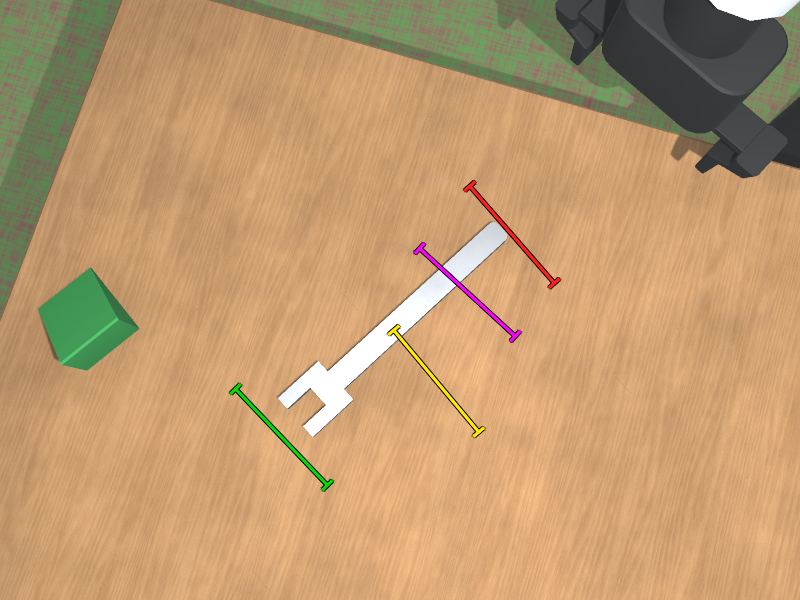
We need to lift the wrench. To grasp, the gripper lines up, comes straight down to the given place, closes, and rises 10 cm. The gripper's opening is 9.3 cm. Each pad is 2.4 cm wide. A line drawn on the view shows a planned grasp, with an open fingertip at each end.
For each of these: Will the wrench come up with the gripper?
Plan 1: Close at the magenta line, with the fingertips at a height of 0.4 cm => Yes.
